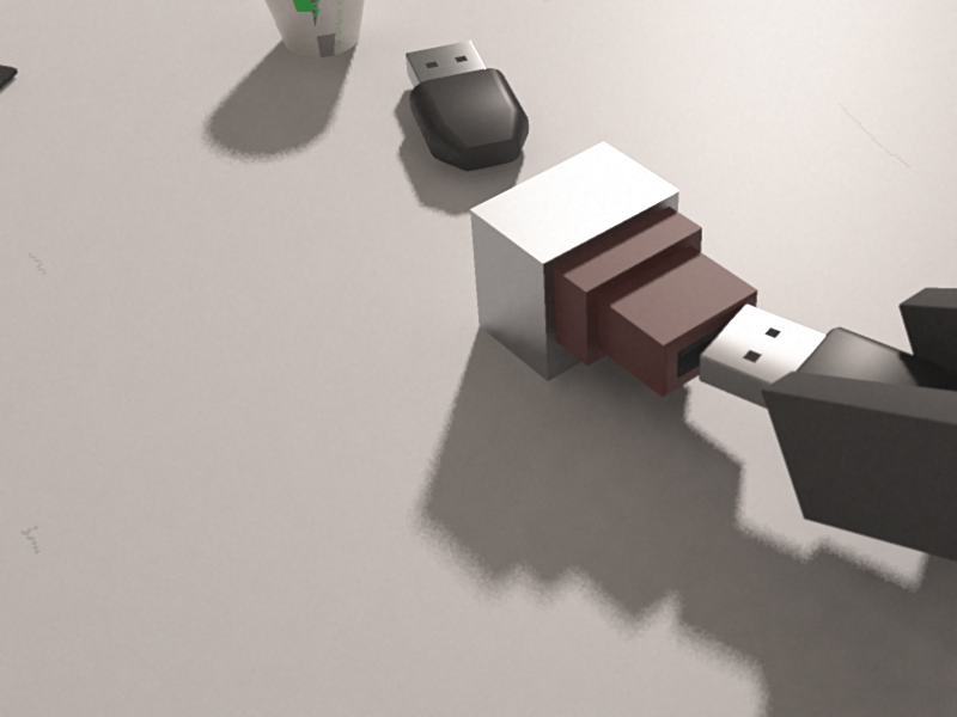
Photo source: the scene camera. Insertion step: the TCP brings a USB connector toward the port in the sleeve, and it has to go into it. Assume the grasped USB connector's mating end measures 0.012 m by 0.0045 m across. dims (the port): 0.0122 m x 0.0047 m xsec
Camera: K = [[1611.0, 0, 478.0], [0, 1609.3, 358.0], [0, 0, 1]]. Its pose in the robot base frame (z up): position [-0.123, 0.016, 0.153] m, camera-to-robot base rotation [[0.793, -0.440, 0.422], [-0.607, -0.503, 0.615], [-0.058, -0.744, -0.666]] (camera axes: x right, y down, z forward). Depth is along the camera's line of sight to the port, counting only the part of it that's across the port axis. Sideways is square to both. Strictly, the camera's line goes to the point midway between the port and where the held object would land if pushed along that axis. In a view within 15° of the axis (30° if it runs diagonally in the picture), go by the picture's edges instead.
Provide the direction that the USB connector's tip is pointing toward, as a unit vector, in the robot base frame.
[-0.28, 0.96, 0.00]

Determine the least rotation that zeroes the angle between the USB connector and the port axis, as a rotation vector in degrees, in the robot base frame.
[0, 0, -16]

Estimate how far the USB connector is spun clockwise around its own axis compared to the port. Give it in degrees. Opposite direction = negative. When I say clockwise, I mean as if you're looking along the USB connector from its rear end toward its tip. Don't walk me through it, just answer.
0

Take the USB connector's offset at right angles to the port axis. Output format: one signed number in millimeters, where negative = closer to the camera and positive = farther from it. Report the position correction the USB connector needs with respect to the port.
1.3

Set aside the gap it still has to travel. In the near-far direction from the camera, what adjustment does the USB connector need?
Move it farther from the camera.

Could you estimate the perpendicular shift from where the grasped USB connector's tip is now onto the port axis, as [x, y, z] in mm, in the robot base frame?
[0.0, 0.0, -1.7]

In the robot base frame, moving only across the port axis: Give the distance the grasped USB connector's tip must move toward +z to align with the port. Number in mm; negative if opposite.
-1.7

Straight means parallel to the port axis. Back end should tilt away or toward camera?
toward

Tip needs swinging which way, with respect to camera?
Away from the camera.

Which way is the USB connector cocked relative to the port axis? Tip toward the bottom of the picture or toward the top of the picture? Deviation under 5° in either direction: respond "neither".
down

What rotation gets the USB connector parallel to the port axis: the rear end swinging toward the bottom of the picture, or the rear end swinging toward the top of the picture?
down

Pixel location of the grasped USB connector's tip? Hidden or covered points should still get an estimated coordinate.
x=722, y=342

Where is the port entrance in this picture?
x=712, y=345

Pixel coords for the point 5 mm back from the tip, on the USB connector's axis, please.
x=756, y=355

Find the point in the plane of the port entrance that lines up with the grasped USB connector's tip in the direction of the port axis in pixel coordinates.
x=712, y=335

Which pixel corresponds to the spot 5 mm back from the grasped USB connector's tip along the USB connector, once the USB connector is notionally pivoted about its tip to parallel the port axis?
x=749, y=361

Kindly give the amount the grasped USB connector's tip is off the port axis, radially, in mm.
1.7
